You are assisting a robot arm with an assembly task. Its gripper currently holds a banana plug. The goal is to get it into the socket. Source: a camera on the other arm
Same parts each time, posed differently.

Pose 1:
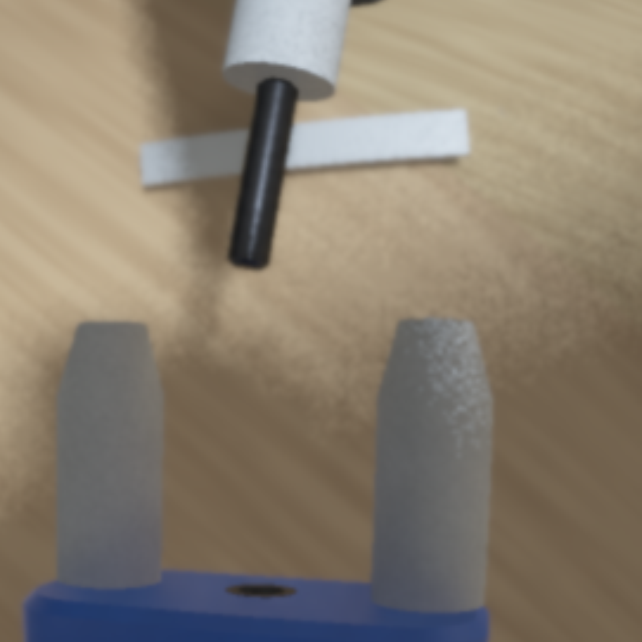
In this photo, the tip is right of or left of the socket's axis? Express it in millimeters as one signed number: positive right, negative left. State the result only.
-2.0
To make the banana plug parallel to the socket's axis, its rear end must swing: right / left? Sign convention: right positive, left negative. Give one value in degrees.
-9
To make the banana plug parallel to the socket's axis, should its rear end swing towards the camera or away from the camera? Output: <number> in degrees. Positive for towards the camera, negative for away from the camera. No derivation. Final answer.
-2

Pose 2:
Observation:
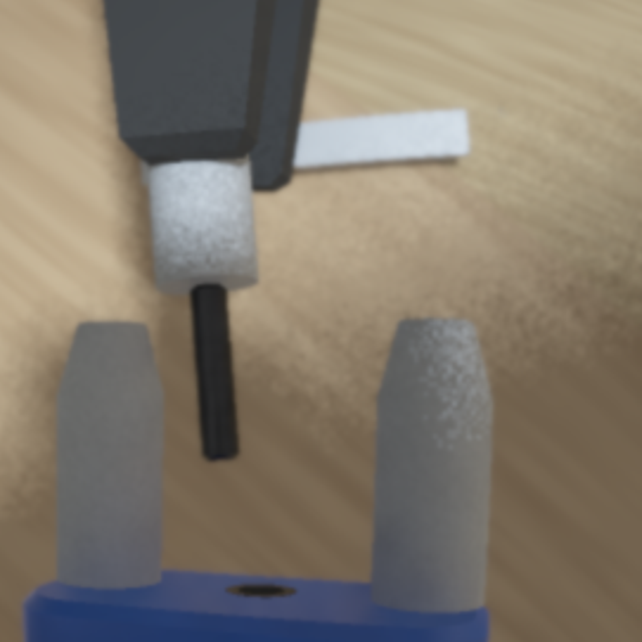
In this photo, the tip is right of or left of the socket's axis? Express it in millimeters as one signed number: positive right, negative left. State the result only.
-4.2
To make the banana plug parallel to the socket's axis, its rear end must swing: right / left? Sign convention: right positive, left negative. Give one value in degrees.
+5
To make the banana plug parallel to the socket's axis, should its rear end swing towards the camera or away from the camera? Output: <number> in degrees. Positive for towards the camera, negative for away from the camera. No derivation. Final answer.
+2

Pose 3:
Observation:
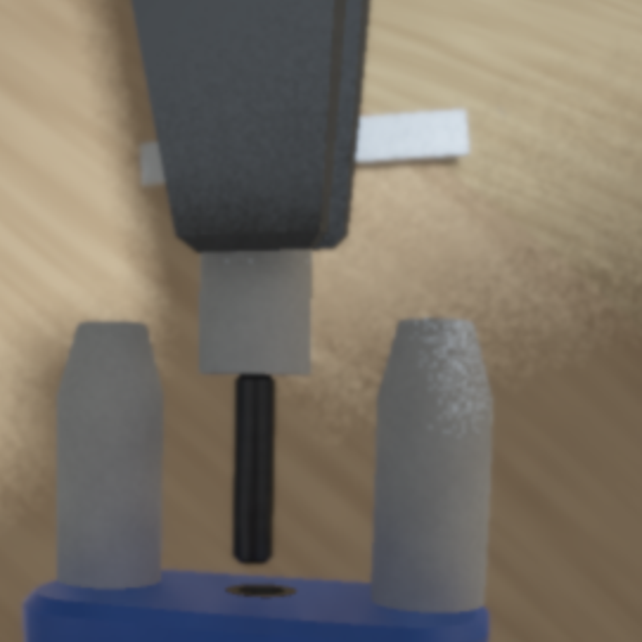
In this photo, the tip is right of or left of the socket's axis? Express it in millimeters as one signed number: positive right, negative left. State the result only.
-0.9
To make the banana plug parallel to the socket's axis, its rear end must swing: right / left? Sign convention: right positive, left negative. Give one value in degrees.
0
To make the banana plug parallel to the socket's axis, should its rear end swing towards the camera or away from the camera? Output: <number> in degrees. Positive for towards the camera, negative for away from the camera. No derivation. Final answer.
-2

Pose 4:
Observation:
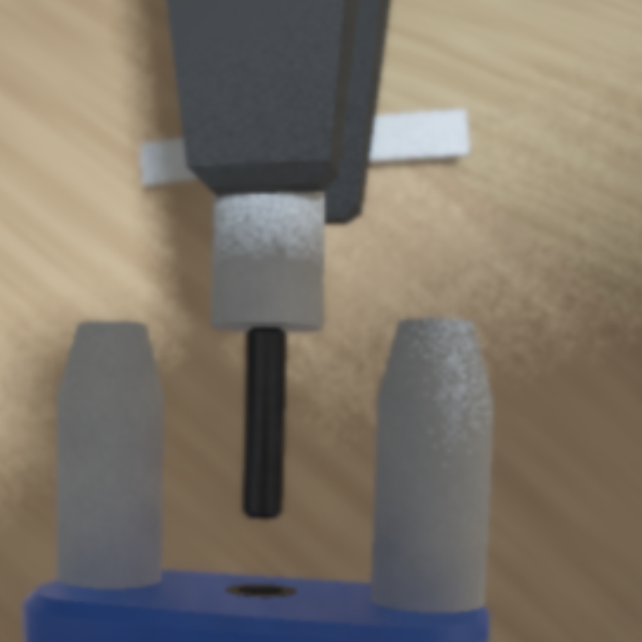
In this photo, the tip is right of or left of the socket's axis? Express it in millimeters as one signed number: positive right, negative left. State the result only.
-0.1
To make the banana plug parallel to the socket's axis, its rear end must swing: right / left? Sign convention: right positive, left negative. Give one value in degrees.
0
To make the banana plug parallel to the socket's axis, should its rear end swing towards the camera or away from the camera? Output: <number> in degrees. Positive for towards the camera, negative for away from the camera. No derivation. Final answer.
0

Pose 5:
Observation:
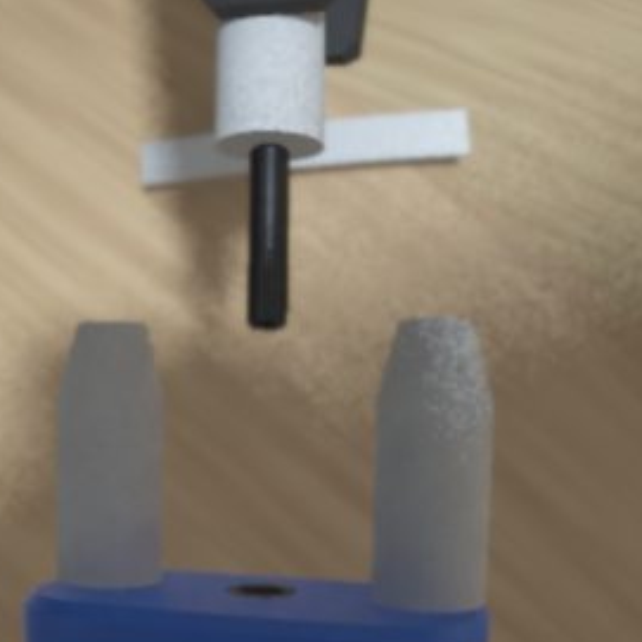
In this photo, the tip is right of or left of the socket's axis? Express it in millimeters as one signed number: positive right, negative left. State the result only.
0.0
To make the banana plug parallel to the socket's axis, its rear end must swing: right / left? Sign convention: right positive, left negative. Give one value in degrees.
0
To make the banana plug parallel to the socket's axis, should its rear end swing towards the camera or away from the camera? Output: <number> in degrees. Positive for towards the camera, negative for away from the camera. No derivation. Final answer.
0
